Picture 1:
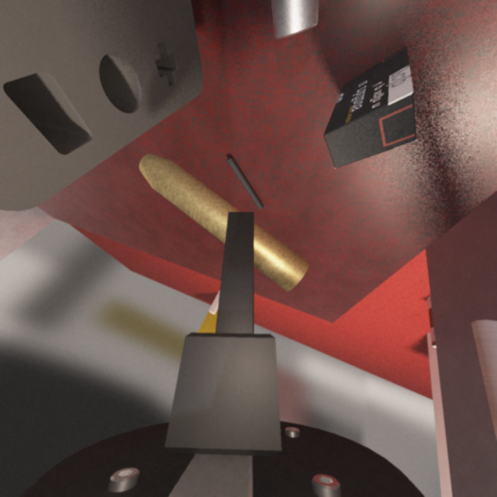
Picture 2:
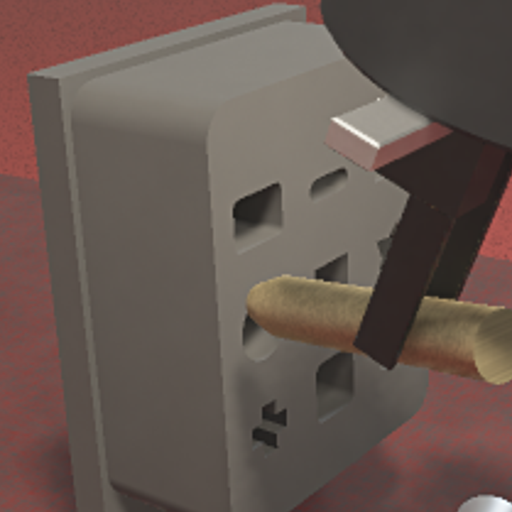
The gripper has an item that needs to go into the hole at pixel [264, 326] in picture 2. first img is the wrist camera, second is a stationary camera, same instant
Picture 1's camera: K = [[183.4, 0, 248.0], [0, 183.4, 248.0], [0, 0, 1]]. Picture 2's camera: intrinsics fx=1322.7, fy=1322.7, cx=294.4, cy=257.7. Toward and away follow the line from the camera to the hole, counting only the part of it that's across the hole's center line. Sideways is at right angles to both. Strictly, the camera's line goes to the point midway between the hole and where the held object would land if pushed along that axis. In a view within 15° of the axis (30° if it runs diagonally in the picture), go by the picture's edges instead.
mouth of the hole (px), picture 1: (122, 85)
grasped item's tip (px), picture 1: (148, 164)
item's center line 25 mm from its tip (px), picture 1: (186, 193)
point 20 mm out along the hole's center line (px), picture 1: (156, 91)
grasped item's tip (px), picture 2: (262, 302)
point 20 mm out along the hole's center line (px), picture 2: (318, 341)
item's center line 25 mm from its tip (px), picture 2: (317, 312)
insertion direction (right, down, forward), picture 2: [-0.80, -0.18, 0.56]
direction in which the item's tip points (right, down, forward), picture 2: [-0.59, -0.08, 0.80]
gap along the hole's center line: 18.7 mm
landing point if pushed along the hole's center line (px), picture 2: (210, 289)
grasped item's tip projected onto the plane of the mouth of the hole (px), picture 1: (120, 156)
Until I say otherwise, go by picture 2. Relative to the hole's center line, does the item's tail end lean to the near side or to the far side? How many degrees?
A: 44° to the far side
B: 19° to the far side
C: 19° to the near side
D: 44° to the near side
C
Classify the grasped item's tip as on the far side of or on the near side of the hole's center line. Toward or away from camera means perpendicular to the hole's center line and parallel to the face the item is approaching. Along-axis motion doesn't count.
near side
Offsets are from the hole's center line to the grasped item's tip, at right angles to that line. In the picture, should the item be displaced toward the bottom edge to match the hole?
Yes
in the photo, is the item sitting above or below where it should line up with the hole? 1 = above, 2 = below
1
